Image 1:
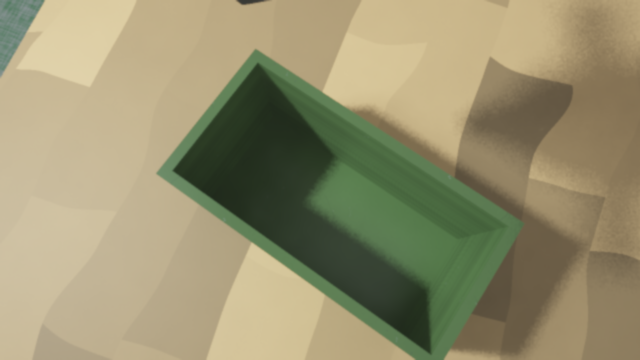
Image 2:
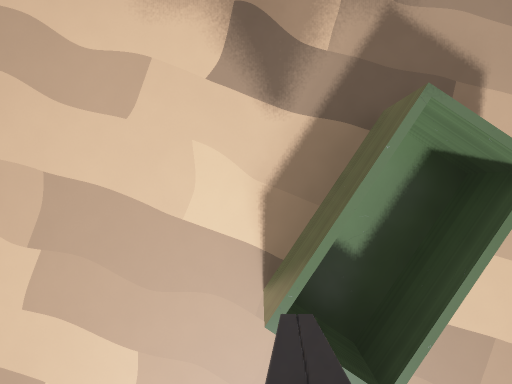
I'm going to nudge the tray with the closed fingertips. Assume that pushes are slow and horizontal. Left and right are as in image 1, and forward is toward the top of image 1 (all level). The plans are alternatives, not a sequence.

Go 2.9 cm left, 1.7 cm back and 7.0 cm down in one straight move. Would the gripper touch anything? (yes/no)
yes

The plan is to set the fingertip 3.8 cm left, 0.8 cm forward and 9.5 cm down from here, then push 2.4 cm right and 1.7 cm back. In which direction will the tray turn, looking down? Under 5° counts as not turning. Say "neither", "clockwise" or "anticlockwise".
neither

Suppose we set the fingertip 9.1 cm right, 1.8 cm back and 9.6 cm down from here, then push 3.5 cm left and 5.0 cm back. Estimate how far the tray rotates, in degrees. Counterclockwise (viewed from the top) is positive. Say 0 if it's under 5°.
-40

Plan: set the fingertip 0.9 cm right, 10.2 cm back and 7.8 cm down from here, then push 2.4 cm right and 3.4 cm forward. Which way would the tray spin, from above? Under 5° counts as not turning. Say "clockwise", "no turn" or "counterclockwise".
counterclockwise

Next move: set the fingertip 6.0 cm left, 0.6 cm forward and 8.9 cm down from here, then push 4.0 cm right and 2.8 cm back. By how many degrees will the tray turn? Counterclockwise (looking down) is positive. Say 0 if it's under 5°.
0

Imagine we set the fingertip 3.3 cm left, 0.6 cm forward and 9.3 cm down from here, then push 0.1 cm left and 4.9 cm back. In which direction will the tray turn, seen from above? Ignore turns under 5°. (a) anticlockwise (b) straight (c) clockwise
a

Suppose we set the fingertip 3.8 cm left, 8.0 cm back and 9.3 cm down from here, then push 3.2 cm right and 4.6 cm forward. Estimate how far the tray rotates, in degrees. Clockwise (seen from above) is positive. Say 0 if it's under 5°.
26

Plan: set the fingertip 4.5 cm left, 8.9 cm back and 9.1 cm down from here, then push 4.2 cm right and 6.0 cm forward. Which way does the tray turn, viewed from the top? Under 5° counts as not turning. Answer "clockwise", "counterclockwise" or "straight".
clockwise

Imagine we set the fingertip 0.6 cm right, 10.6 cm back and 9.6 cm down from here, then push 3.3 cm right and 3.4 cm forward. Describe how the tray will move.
It slides, and turns counterclockwise by about 25° (seen from above).

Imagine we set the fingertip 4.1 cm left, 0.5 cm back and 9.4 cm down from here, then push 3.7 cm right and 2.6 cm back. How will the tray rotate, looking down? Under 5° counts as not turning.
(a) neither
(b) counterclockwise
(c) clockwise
a
